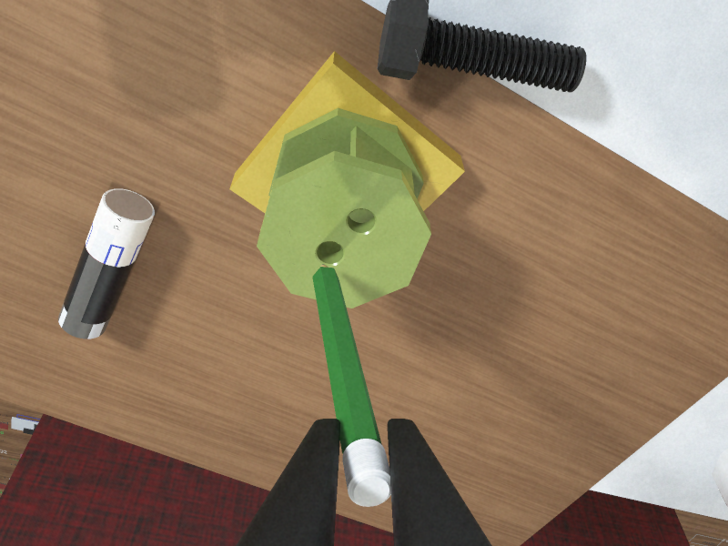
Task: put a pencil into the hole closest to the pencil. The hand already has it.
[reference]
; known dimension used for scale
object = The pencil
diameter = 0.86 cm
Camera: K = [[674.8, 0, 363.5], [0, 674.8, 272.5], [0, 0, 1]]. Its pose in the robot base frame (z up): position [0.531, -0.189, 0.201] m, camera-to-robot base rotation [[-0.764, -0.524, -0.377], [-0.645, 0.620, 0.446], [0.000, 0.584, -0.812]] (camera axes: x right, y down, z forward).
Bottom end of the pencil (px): (323, 265)
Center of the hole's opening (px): (330, 253)
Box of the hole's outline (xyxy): [316, 242, 343, 264]
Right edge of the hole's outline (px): (343, 254)
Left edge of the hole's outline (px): (316, 252)
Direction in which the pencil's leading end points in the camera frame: [-0.14, -0.38, 0.91]
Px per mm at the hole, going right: 2.9
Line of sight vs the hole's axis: 34°
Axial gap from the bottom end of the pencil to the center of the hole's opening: 6.2 mm
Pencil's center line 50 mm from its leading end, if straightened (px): (313, 370)
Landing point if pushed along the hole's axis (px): (323, 254)
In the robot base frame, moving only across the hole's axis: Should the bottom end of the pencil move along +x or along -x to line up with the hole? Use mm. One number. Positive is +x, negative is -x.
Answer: -1.3
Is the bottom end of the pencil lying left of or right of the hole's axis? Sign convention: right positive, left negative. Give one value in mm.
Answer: -2.1
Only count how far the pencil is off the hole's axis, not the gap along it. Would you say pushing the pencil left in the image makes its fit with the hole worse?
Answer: Yes
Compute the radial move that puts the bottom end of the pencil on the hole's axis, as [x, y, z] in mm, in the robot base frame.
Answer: [-1.3, -1.8, 0.0]
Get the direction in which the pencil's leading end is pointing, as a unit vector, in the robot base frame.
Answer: [-0.04, 0.26, -0.97]
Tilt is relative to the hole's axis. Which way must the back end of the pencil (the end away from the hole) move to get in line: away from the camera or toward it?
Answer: Away from the camera
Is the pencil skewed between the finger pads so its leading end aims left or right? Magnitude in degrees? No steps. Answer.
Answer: Left, 8°
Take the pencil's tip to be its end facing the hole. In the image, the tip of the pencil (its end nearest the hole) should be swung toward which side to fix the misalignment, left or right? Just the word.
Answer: right
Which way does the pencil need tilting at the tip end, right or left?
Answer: Right
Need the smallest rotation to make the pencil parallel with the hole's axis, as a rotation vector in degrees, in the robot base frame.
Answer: [-15, -2, 0]
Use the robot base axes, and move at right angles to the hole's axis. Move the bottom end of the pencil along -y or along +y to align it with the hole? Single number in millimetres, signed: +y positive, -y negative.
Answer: -1.8
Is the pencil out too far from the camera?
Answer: Yes
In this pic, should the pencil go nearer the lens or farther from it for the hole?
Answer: Nearer
